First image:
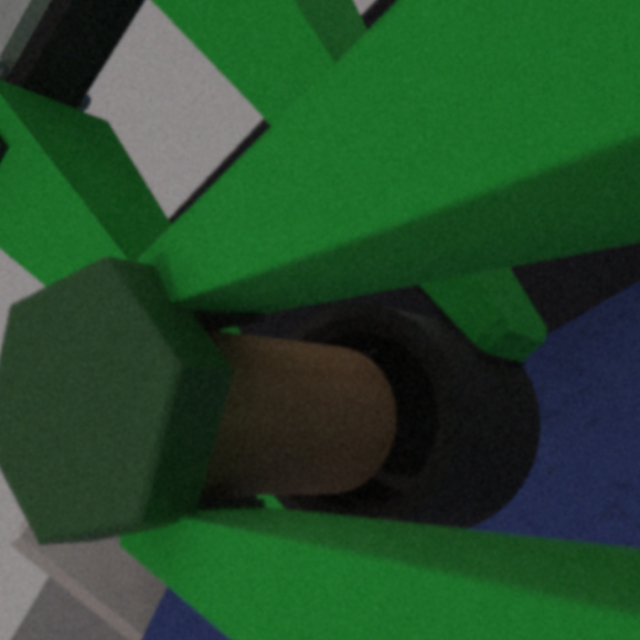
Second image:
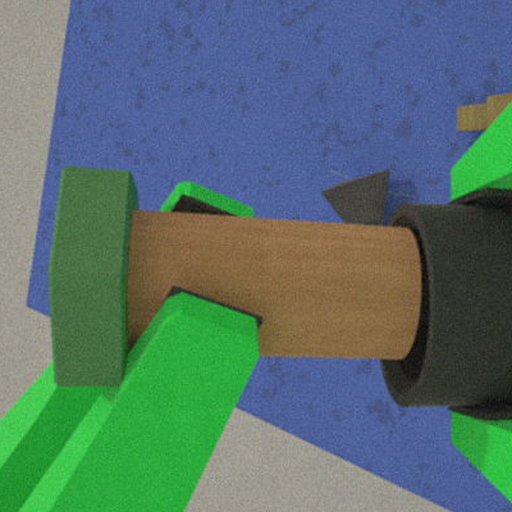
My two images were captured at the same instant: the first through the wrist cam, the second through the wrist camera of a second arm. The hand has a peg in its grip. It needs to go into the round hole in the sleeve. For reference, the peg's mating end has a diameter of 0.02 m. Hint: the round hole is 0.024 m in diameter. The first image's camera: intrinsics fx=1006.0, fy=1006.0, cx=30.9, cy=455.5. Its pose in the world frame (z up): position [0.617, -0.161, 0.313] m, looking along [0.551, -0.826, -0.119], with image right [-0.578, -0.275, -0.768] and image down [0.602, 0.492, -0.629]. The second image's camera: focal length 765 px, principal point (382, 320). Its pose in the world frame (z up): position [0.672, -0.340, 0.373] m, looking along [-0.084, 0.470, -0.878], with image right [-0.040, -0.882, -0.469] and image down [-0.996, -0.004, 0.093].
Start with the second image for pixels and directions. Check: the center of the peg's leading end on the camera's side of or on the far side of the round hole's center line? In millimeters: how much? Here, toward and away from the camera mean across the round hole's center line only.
camera's side, 1.5 mm

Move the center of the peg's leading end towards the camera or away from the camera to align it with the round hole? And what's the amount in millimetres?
away, 1.5 mm

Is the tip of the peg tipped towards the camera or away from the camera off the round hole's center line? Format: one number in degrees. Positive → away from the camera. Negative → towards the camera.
0
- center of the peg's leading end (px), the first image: (329, 420)
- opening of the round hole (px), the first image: (346, 420)
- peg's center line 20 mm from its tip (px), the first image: (234, 415)
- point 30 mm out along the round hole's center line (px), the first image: (202, 404)
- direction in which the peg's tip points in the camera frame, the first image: [0.77, 0.01, 0.63]
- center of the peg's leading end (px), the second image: (400, 293)
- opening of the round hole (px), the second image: (401, 305)
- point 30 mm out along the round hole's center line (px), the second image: (201, 304)
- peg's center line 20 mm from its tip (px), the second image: (269, 287)
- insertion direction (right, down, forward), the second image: [0.96, 0.00, 0.26]
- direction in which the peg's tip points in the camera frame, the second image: [0.97, 0.03, 0.26]
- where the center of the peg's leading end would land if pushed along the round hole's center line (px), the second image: (403, 293)
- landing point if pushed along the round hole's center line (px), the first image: (331, 420)

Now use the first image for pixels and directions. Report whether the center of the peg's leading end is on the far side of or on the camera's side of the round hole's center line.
far side

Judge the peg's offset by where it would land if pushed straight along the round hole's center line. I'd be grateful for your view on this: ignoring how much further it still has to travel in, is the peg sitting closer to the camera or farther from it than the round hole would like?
farther
